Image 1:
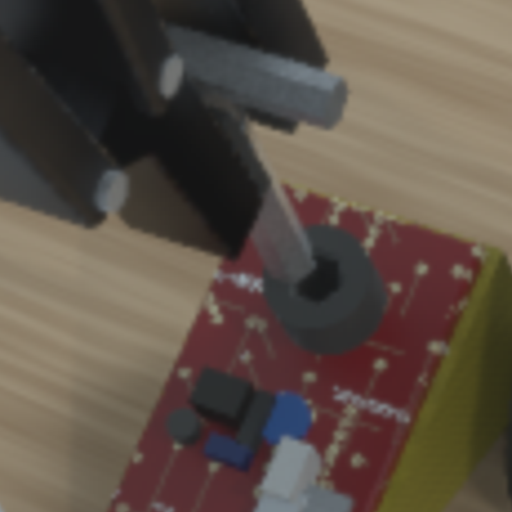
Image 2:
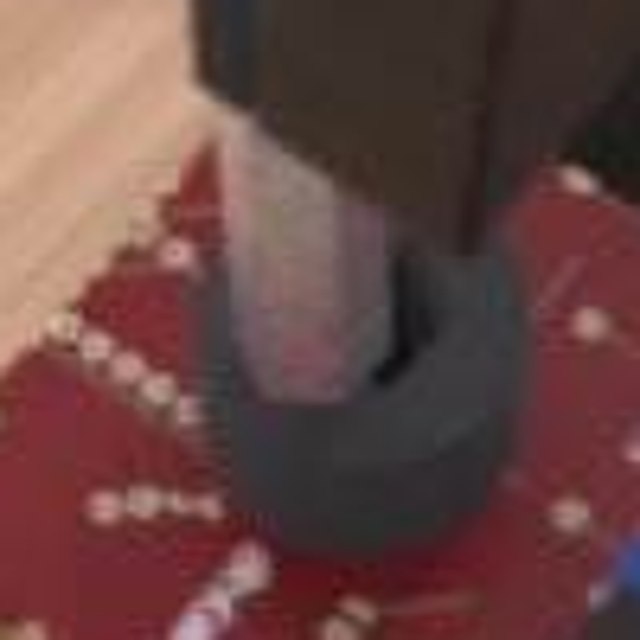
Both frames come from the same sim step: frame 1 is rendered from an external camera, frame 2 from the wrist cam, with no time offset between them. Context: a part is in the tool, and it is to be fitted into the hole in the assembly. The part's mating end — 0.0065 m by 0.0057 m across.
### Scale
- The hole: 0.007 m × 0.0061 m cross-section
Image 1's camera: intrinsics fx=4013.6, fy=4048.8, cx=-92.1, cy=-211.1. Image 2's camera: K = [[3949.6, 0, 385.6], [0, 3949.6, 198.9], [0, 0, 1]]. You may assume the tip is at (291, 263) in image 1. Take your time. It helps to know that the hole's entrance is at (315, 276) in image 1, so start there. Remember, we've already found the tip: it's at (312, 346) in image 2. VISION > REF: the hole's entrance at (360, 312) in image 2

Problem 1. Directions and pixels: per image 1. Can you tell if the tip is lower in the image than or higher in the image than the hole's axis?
higher
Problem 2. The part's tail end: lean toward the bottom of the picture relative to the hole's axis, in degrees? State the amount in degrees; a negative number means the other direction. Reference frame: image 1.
-1
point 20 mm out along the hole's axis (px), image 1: (276, 211)
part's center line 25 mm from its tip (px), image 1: (248, 175)
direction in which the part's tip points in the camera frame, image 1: [0.29, 0.53, 0.80]
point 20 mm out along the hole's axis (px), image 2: (359, 66)
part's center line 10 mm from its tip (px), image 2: (305, 220)
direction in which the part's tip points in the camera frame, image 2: [0.01, 0.53, 0.85]
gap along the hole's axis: 1.6 mm
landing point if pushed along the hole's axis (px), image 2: (313, 363)
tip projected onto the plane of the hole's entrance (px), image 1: (294, 268)
